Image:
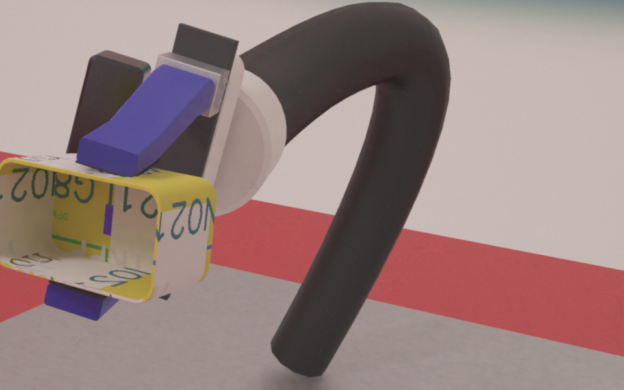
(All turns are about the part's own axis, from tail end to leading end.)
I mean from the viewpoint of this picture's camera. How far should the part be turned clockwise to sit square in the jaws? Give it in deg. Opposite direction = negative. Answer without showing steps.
11
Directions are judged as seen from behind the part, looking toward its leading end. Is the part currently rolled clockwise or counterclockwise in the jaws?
Clockwise
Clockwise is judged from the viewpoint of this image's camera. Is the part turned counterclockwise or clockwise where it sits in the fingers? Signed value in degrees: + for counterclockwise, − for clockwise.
11
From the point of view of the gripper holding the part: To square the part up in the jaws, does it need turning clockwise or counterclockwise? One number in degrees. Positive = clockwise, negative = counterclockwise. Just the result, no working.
-11
